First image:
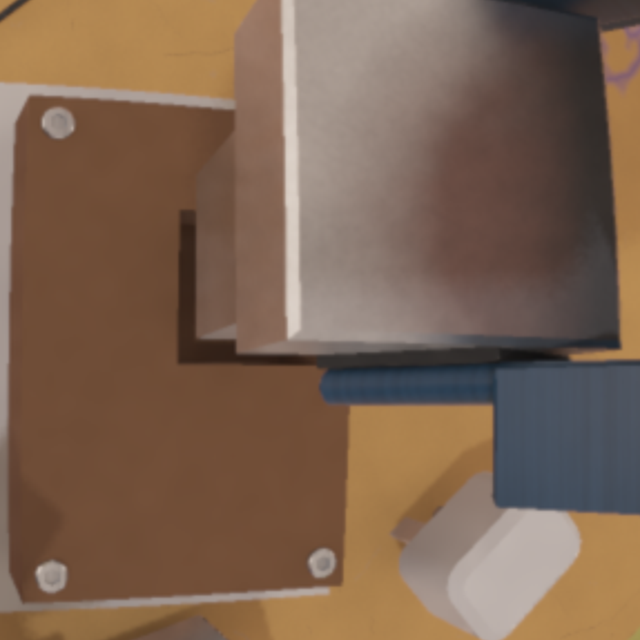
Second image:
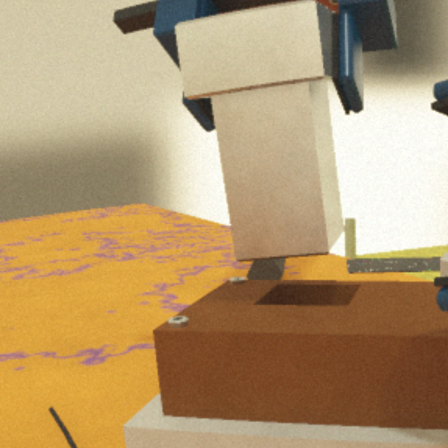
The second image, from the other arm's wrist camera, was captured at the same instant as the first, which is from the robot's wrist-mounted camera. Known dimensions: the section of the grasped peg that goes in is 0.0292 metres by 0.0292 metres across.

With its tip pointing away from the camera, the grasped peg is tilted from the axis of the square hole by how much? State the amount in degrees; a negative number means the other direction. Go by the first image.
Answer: +4
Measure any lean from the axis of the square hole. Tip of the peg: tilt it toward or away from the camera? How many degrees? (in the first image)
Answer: Toward, 4°
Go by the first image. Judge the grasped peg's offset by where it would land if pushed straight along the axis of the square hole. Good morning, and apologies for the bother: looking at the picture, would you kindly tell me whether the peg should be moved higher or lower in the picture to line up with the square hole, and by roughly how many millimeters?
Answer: Lower, by 4.8 mm
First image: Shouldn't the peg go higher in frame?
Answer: No
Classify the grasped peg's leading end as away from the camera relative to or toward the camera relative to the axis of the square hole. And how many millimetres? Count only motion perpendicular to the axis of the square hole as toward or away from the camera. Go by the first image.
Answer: toward, 0.3 mm
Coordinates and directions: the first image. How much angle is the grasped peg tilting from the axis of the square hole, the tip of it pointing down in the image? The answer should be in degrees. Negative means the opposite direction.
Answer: +5
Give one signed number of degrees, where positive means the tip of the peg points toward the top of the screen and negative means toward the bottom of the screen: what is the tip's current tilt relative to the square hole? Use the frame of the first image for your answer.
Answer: -5
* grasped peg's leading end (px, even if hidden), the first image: [275, 259]
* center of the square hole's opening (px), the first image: [251, 289]
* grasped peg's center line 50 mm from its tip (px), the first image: [382, 201]
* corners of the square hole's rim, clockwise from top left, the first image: [179, 209], [322, 218], [319, 366], [176, 364]
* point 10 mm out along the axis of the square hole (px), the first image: [269, 286]
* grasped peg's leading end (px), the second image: [293, 247]
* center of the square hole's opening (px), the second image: [309, 294]
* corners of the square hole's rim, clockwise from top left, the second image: [253, 304], [277, 284], [361, 284], [347, 306]
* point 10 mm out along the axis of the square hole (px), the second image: [308, 264]
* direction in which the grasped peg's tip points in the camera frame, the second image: [0.11, 0.93, 0.36]
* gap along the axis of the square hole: 15.7 mm
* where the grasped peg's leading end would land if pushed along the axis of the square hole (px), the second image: [295, 294]
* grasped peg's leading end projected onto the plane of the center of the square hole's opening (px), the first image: [246, 265]
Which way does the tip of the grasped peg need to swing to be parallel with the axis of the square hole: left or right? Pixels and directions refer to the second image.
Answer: left
